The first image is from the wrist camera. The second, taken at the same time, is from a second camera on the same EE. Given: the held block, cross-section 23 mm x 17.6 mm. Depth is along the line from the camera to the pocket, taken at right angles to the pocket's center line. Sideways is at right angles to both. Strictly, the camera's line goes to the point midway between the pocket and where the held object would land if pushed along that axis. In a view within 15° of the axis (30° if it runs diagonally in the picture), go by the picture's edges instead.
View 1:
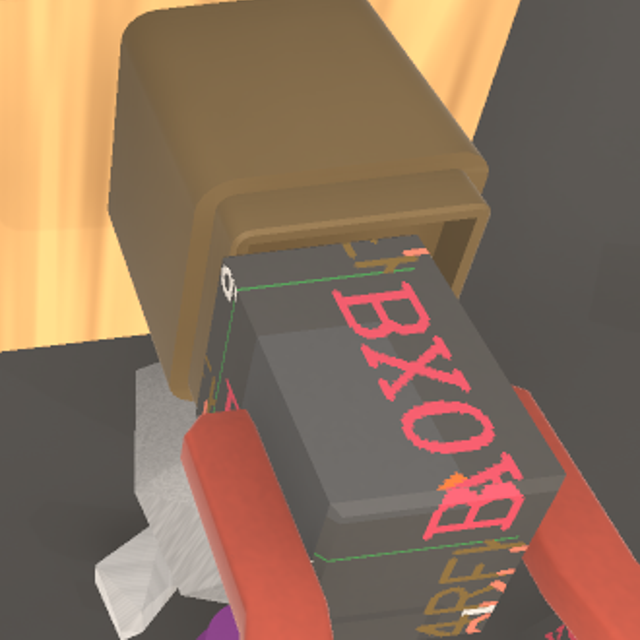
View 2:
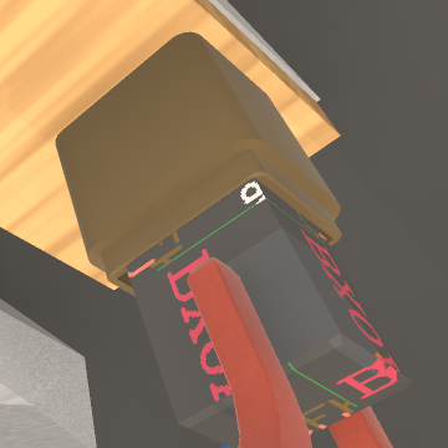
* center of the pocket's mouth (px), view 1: (336, 326)
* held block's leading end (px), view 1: (296, 323)
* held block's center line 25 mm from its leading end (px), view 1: (409, 562)
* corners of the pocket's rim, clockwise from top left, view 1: (249, 244), (477, 217), (411, 395), (215, 419)
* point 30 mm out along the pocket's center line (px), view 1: (484, 617)
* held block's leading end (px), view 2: (220, 243)
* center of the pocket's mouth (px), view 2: (224, 259)
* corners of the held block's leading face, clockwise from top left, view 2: (131, 261), (250, 179), (310, 225), (194, 299)
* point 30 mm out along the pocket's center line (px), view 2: (311, 446)
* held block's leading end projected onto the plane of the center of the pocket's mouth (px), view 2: (218, 239)
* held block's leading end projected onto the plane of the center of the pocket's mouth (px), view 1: (293, 317)
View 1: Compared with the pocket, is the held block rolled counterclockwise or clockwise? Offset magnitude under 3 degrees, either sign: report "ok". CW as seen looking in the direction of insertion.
ok
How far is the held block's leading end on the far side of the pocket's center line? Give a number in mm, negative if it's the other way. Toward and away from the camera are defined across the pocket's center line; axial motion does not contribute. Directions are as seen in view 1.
-3.9
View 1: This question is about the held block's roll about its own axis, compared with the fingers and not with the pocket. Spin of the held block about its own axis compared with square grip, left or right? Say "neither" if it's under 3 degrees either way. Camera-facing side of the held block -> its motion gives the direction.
neither
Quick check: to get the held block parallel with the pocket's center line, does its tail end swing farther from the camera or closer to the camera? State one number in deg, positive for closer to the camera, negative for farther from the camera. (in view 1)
0
